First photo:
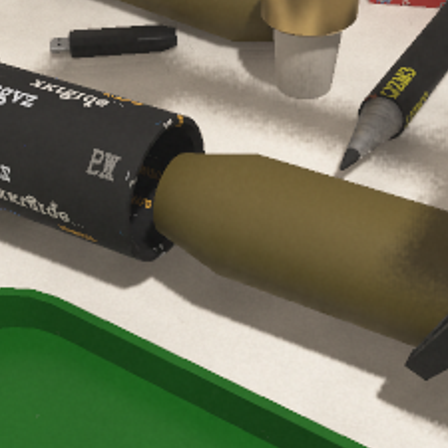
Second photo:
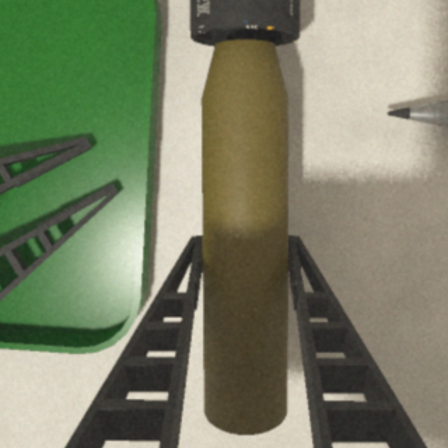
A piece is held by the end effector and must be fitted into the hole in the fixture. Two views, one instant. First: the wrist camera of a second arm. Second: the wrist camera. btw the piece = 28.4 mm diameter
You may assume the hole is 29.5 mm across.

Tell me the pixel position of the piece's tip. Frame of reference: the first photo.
(175, 194)

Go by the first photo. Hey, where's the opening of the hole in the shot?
(168, 191)

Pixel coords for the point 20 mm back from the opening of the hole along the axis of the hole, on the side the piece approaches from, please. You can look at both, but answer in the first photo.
(243, 216)

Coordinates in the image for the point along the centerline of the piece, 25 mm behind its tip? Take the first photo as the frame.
(271, 226)

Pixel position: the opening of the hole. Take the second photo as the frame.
(245, 39)

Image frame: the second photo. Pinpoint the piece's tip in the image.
(244, 45)

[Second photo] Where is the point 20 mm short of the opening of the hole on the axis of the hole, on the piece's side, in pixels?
(245, 101)

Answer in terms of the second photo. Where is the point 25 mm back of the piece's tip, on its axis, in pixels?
(245, 123)

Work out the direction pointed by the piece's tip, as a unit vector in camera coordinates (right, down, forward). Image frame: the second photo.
[0.00, -1.00, -0.06]

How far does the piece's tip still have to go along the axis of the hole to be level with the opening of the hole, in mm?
2 mm

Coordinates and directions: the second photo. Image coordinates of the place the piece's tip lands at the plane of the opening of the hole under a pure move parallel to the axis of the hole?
(244, 39)

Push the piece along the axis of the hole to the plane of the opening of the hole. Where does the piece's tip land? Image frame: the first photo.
(168, 191)
